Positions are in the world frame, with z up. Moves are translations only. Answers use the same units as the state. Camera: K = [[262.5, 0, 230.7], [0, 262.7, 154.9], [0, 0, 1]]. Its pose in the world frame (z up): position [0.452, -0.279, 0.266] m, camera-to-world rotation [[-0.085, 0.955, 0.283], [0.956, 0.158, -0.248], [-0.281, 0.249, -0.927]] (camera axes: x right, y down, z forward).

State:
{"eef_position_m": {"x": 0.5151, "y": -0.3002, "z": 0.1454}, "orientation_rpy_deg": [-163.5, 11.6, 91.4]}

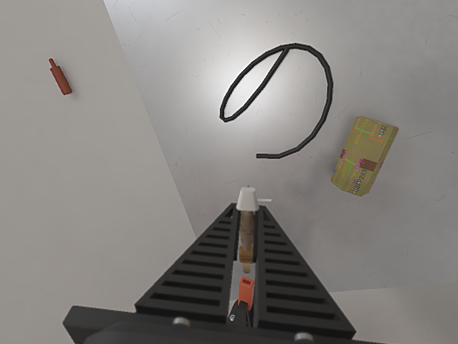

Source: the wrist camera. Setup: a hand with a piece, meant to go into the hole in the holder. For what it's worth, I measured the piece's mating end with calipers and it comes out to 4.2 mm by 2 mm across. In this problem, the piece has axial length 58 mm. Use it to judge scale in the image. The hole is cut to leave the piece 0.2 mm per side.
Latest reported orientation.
[-163.5, 11.6, 91.4]
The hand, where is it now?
{"x": 0.5151, "y": -0.3002, "z": 0.1454}
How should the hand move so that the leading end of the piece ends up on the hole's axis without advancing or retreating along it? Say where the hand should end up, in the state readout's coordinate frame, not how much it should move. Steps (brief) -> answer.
Now at {"x": 0.5151, "y": -0.3002, "z": 0.1454}
Move by {"x": -0.0006, "y": 0.0000, "z": -0.0024}
x: 0.5151 - 0.0006 = 0.5145
y: -0.3002 + 0.0000 = -0.3002
z: 0.1454 - 0.0024 = 0.1430
Final answer: {"x": 0.5145, "y": -0.3002, "z": 0.1430}
